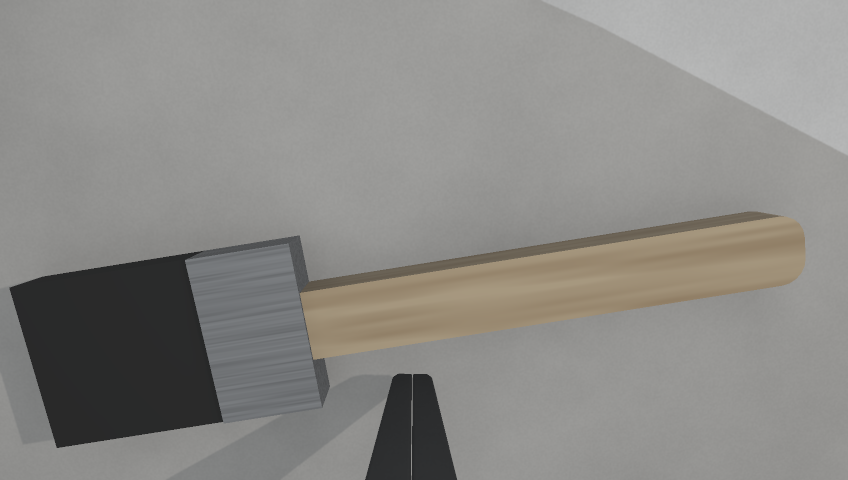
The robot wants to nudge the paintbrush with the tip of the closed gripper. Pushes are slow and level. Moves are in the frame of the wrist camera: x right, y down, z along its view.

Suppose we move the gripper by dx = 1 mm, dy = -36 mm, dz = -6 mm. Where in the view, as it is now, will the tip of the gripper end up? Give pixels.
[416, 247]

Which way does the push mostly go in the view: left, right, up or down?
up

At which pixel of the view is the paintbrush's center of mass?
[340, 315]

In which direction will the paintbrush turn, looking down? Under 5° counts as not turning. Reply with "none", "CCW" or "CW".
CCW
